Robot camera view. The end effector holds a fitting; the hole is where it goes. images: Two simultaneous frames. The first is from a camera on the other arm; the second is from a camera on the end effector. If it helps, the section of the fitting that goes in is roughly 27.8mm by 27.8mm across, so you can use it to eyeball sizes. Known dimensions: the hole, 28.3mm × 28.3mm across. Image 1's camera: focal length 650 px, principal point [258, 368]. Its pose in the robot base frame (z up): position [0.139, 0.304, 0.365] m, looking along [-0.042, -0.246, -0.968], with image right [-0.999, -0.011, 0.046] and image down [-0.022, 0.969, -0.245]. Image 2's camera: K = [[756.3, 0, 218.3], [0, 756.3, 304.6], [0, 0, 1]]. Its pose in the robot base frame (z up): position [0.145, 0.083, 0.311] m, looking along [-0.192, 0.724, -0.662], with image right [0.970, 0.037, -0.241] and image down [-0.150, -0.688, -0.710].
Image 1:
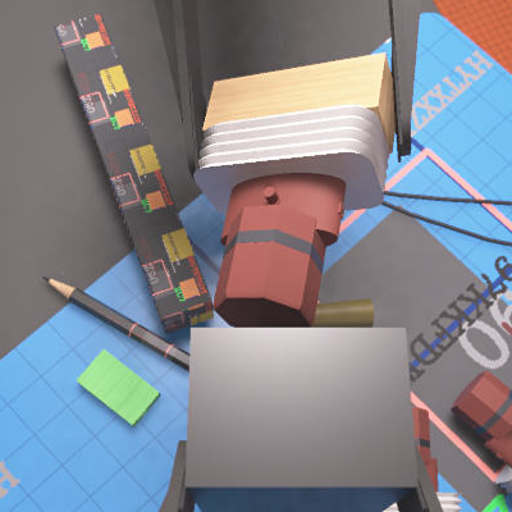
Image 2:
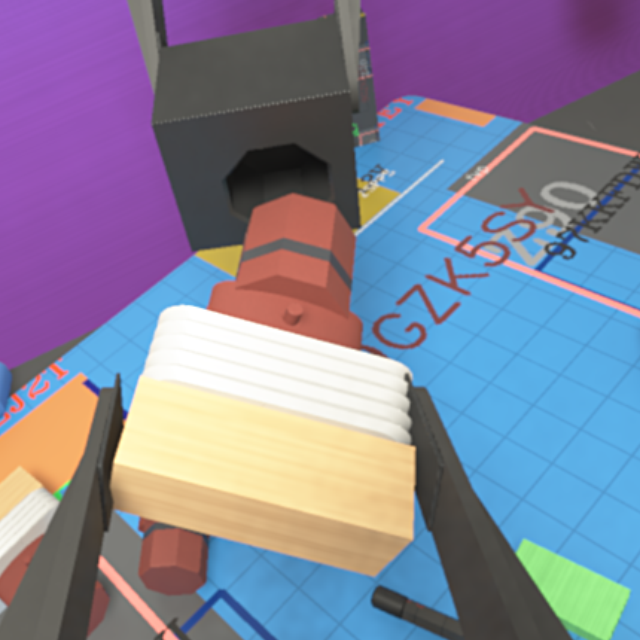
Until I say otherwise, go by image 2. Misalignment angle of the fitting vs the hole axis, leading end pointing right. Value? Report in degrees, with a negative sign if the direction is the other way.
10.1

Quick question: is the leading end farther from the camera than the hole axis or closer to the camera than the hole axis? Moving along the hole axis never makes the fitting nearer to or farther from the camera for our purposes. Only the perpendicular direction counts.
Farther

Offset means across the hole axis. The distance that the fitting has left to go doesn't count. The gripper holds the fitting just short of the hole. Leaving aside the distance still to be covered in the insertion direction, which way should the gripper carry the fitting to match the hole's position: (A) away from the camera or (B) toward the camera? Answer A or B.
B

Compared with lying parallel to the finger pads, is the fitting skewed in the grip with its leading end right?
Yes

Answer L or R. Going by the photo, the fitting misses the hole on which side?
R

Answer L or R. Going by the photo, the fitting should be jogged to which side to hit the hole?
L
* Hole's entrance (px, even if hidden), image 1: [278, 366]
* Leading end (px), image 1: [262, 318]
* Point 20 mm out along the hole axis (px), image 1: [278, 301]
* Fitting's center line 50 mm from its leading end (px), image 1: [289, 174]
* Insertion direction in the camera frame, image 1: [0.00, 0.94, -0.33]
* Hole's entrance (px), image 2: [279, 190]
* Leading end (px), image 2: [299, 234]
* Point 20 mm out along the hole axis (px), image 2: [282, 239]
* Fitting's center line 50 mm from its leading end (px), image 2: [274, 388]
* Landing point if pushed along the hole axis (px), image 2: [296, 195]
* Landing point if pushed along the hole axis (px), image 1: [262, 369]
